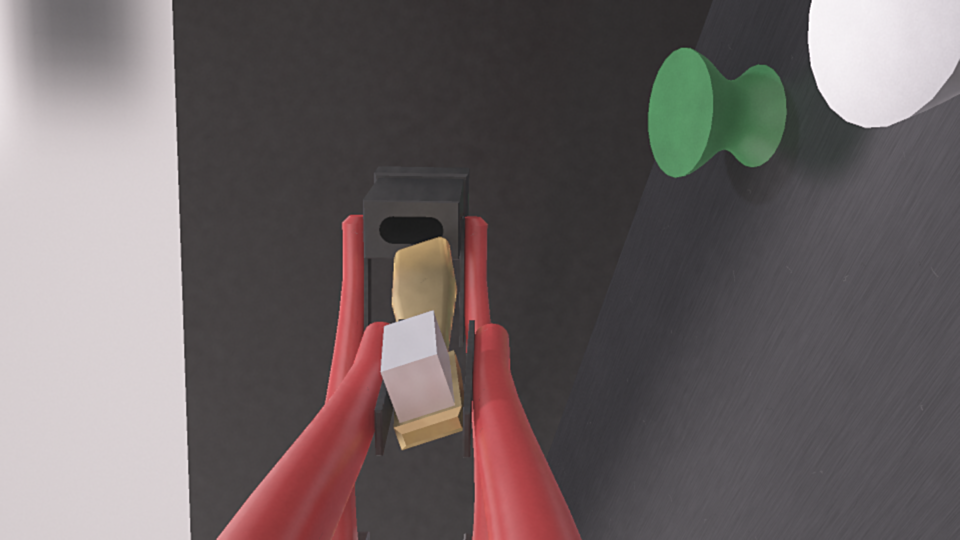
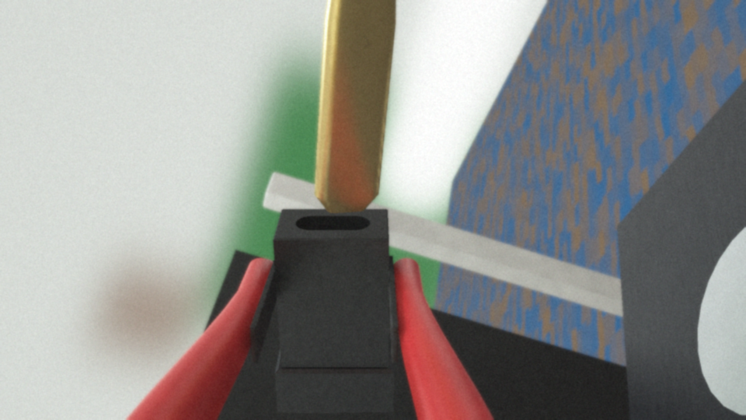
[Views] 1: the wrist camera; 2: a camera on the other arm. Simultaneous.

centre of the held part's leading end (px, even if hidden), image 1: (421, 248)
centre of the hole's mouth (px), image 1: (411, 230)
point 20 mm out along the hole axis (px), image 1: (404, 248)
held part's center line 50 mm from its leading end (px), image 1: (424, 306)
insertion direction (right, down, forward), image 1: [0.01, -0.27, 0.96]
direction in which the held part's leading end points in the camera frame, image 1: [-0.08, -0.27, 0.96]
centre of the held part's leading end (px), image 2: (345, 209)
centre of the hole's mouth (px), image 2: (332, 222)
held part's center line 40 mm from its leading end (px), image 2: (359, 34)
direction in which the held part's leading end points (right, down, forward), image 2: [-0.09, 0.90, 0.42]
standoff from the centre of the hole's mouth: 5.3 mm
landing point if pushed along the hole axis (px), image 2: (346, 230)
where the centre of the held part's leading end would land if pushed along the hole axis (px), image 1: (423, 244)
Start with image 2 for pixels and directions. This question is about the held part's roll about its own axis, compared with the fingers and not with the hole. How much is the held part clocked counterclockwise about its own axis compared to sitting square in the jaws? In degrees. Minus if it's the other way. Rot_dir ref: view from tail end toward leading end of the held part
+18
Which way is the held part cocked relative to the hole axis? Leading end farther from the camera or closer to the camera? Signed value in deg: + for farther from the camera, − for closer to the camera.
0
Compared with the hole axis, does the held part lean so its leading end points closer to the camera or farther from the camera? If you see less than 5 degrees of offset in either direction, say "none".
none
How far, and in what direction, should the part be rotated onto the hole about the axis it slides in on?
18 degrees clockwise
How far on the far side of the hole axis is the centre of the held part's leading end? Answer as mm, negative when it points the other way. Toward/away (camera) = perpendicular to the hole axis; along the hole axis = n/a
-4.0
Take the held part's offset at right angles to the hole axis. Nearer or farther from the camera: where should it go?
farther
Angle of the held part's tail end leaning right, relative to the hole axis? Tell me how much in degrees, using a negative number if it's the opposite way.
+5
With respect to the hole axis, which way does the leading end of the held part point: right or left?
left
